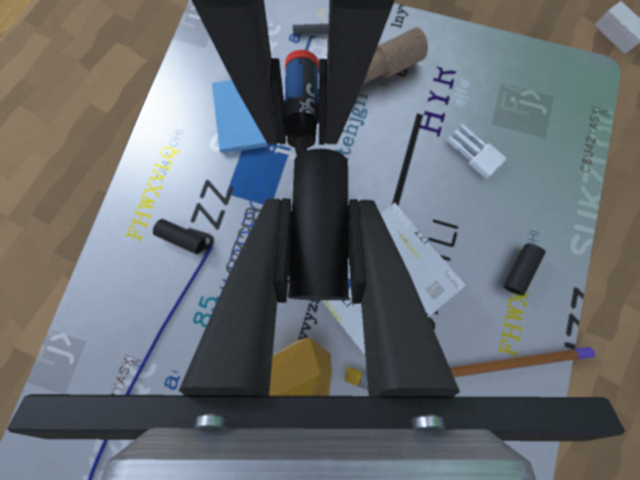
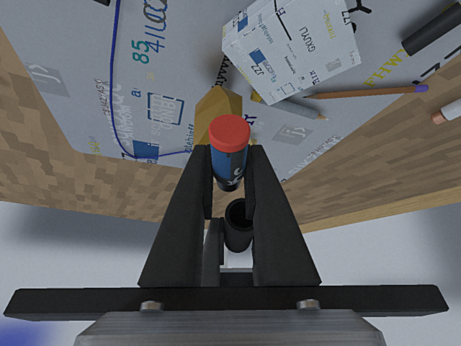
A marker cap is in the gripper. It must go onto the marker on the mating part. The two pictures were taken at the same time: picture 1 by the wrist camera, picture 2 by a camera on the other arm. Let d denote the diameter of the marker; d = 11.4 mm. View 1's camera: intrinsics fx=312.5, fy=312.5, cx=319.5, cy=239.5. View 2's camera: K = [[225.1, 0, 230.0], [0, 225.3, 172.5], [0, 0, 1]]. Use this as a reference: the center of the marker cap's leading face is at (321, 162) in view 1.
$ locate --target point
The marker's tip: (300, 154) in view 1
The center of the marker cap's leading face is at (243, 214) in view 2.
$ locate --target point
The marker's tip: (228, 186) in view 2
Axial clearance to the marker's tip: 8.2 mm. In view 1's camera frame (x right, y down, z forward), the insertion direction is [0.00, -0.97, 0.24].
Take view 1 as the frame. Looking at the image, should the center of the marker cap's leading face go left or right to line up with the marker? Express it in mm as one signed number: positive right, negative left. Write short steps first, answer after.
Leading end at (321, 162), marker at (300, 154)
Gap along the axis ≈ 8.2 mm
Pushed straight on, it lands at (321, 138)
Its miss has a component of 19.9 px right
Scale that way ≈ 3.02 px/mm
Offset = 19.9 / 3.02 = 6.6 mm
Final answer: -6.6
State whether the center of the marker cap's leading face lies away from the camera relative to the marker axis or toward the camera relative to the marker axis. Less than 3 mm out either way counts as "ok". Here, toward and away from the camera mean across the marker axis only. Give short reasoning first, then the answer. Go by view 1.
View 1: leading end at (321, 162), marker at (300, 154)
View 2: leading end at (243, 214), marker at (228, 186)
Let g be the gap along the axis, d the offset away from view 1's camera, and s the offset to the right in view 1
s ≈ 6.6 mm
In view 1 it looks 2.2 mm out along the axis: 0.87 g + 0.49 d - 0.02 s = 2.2
In view 2 it looks 12.4 mm out along the axis: 0.46 g - 0.89 d - 0.03 s = 12.4
Solving: g = 8.3 mm, d = -9.9 mm
Final answer: Toward
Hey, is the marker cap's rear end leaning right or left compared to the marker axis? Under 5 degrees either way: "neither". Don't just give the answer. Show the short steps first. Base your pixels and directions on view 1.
Leading end at (321, 162)
30 mm back along its center line: (319, 257)
If it were straight, that would be at (321, 257)
The difference has a component of 2.4 px left
At about 3.5 px/mm, that's 2.4 / 3.5 = 0.7 mm
Its rear end leans asin(0.7 / 30) = 1° that way, so its leading end points right
Final answer: neither
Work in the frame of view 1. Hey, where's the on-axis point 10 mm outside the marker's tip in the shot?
(300, 181)
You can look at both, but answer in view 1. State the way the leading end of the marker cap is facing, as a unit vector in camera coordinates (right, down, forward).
[0.02, -0.97, 0.26]
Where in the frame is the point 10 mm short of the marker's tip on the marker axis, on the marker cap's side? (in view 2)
(228, 196)
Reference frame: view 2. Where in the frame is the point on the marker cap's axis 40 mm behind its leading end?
(237, 238)
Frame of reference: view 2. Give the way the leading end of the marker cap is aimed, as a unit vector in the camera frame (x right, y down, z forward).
[0.04, -0.52, -0.85]
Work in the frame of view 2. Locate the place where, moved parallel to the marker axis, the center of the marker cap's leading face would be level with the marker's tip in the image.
(244, 207)
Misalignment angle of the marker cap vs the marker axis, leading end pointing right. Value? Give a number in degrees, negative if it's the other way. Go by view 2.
1
